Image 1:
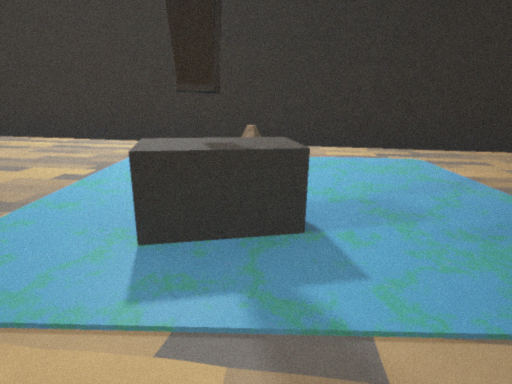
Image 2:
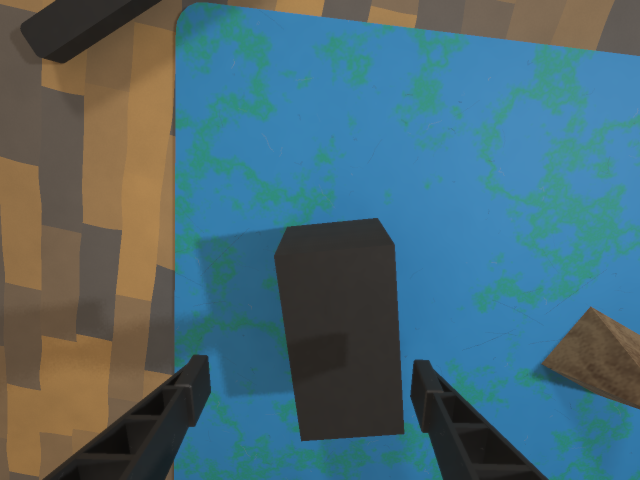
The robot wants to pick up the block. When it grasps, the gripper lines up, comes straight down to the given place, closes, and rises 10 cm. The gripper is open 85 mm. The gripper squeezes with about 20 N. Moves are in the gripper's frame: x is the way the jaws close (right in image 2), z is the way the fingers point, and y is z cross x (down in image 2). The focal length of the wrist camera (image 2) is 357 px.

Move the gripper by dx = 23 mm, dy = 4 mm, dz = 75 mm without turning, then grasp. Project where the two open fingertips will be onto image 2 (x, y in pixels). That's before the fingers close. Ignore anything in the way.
(284, 304) and (420, 307)

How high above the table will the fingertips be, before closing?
17 mm

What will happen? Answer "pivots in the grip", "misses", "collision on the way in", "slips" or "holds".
holds

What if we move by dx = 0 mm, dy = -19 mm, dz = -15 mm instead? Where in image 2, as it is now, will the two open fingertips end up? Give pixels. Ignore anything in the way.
(193, 355) and (425, 360)

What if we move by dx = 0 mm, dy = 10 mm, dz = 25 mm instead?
(227, 360) and (398, 364)

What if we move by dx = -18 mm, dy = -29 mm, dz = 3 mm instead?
(163, 307) and (371, 311)
